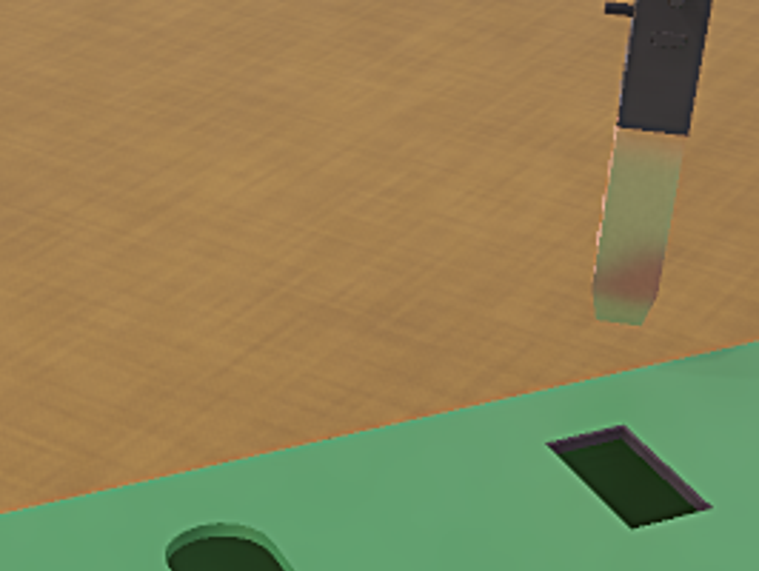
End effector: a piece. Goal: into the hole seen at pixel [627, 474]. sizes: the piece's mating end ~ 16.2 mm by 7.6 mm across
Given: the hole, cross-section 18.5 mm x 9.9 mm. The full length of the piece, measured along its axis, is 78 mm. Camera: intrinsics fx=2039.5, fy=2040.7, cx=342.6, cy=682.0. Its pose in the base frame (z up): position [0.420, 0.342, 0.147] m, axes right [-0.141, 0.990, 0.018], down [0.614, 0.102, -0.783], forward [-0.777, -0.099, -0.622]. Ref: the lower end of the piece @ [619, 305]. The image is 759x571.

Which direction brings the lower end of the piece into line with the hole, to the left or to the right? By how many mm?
right, 3.2 mm
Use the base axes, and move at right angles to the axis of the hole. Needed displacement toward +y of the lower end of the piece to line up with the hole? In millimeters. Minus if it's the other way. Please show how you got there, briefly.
Move to the right ≈ 3.2 mm, along [0.03, 1.00, 0.00]
Move away from the viewer ≈ -26.3 mm, along [-1.00, 0.03, 0.00]
y: 3.2 × 1.0 + -26.3 × 0.03 = 2.4 mm
Answer: 2.4
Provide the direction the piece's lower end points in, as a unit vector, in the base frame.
[0.12, -0.05, -0.99]
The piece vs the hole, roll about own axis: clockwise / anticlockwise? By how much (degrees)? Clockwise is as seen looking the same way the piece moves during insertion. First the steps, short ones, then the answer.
Across its lower end, its midline runs from [597, 302] to [642, 308]
Matched to the hole, that would run from [600, 307] to [638, 303]
So it's rolled about 33° clockwise
Answer: clockwise, 33°
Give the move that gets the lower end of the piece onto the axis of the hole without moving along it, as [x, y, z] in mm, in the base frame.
[26.4, 2.5, 0.0]
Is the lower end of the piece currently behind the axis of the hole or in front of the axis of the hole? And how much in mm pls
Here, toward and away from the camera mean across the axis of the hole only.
behind, 26.3 mm
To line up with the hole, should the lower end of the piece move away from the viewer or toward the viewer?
toward
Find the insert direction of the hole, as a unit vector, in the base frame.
[0.00, 0.00, -1.00]
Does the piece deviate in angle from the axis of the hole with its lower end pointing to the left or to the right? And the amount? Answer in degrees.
left, 3°
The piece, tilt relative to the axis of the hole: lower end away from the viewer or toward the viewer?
toward
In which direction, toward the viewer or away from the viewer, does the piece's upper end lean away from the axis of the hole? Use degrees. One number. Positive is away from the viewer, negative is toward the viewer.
7
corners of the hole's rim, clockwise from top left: [548, 443], [622, 425], [710, 507], [632, 527]
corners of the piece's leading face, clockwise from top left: [599, 285], [643, 291], [641, 326], [595, 320]
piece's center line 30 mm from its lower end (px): [662, 53]
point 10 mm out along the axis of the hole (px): [637, 397]
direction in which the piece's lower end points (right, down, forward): [-0.09, 0.84, 0.53]
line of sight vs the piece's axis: 69°
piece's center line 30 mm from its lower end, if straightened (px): [647, 62]
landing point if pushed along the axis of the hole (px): [614, 357]
